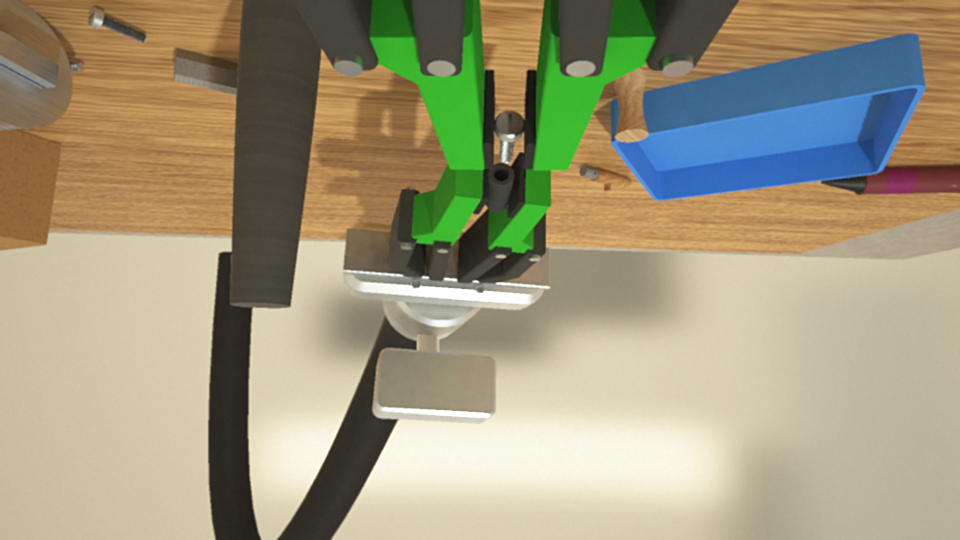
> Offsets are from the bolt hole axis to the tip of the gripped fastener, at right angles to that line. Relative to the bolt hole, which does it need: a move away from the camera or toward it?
away
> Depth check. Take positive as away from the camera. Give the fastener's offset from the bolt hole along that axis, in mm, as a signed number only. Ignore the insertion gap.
-5
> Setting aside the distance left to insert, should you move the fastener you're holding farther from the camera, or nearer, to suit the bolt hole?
Farther
